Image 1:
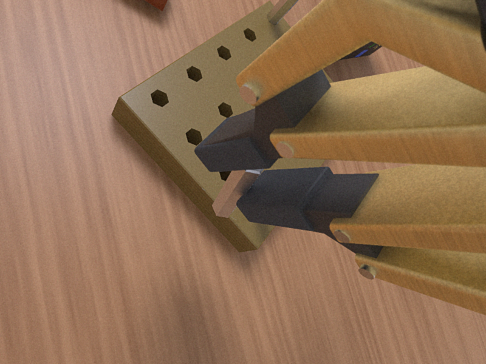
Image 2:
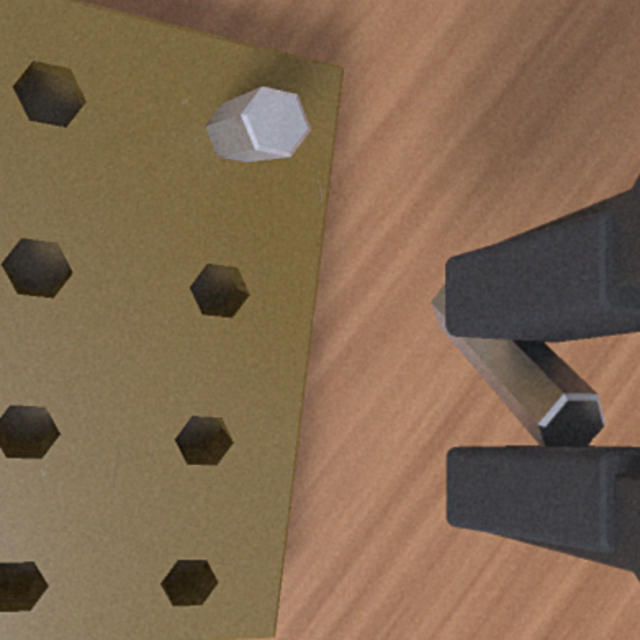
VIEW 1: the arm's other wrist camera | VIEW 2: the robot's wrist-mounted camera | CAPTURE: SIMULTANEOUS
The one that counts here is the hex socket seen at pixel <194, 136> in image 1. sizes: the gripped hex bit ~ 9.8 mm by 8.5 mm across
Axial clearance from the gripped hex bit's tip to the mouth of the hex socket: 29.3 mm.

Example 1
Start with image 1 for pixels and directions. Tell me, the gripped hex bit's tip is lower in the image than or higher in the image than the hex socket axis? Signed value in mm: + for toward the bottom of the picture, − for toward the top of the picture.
44.0

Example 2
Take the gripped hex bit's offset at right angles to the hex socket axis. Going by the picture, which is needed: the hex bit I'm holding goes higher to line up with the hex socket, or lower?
higher

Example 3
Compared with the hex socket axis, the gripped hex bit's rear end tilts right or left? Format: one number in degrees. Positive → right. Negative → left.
-12

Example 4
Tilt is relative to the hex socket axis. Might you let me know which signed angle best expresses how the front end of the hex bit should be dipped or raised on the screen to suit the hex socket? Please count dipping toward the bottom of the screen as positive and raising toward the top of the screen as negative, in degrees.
-10°

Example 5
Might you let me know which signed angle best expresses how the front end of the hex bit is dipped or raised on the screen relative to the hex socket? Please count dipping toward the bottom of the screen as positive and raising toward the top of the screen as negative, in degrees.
+10°

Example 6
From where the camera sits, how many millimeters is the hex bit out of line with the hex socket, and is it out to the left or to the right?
3.1 mm, to the right

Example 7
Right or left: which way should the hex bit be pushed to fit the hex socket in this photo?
It should be pushed to the left.

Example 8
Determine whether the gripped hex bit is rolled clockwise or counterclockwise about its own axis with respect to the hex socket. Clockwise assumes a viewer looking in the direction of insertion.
counterclockwise

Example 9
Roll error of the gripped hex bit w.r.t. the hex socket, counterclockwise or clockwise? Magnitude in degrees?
3 degrees counterclockwise
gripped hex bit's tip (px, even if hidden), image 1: (222, 208)
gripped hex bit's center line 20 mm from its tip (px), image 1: (235, 188)
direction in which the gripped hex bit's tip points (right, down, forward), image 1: [-0.30, 0.44, 0.85]
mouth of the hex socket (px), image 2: (204, 441)
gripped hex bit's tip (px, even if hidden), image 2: (458, 302)
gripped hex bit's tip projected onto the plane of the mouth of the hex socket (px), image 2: (395, 285)
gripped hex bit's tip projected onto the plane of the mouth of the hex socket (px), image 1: (196, 219)

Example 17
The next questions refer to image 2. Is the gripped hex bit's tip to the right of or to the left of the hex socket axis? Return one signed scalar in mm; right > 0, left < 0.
36.0

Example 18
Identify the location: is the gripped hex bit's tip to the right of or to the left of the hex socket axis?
right
